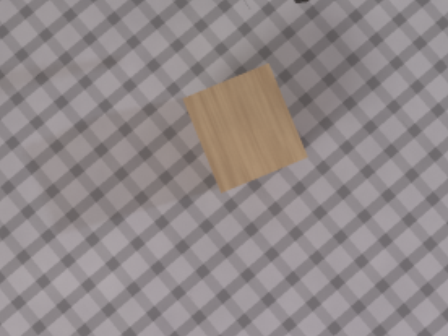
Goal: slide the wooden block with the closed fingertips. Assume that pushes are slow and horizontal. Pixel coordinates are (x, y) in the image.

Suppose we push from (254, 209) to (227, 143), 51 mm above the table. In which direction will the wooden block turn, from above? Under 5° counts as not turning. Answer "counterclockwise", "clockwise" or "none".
clockwise
